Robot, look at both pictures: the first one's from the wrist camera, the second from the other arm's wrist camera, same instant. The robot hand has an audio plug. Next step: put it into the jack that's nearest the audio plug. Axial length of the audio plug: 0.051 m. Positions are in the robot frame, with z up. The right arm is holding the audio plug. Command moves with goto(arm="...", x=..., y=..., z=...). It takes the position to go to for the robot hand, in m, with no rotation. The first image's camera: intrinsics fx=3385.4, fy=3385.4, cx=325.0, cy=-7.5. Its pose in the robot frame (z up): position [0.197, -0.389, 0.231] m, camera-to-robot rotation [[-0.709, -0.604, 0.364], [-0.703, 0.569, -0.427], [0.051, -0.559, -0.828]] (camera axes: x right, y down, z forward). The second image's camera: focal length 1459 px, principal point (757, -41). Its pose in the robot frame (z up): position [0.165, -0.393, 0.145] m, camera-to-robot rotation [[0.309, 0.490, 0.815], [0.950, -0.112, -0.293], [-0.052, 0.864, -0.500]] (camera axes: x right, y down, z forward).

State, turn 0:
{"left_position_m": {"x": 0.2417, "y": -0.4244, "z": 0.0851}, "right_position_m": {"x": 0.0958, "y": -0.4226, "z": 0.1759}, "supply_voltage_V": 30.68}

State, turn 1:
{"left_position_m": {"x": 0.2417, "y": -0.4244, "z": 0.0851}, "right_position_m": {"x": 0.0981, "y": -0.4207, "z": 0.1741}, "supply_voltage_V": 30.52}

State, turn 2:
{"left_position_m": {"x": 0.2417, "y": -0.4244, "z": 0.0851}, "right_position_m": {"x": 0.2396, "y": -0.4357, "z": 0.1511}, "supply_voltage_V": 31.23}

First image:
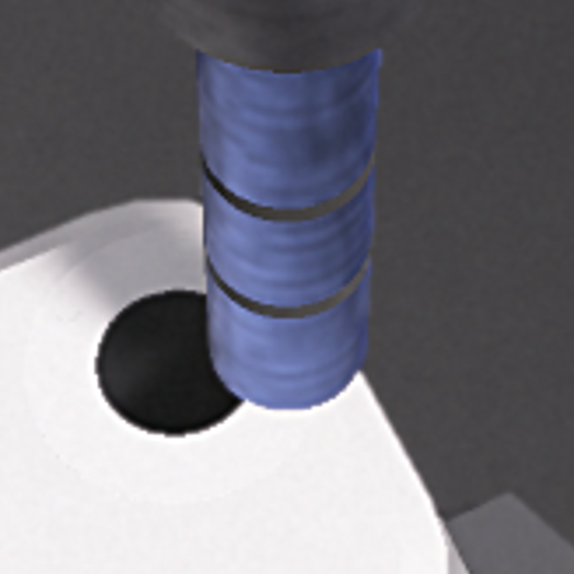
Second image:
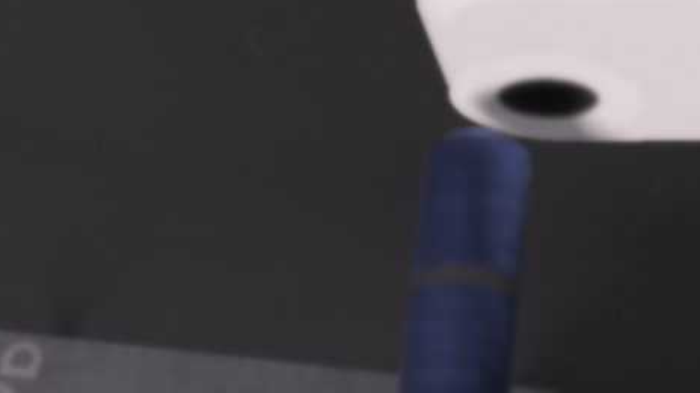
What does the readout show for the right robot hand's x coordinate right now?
0.2396
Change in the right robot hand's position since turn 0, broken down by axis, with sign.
{"x": 0.1438, "y": -0.0131, "z": -0.0248}
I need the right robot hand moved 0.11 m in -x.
goto(arm="right", x=0.1296, y=-0.4357, z=0.1511)
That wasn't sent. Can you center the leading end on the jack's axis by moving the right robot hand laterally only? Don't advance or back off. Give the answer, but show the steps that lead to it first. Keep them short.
Now at {"x": 0.2396, "y": -0.4357, "z": 0.1511}
Move by {"x": 0.0046, "y": 0.0021, "z": -0.0003}
x: 0.2396 + 0.0046 = 0.2442
y: -0.4357 + 0.0021 = -0.4336
z: 0.1511 - 0.0003 = 0.1508
Answer: goto(arm="right", x=0.2442, y=-0.4336, z=0.1508)
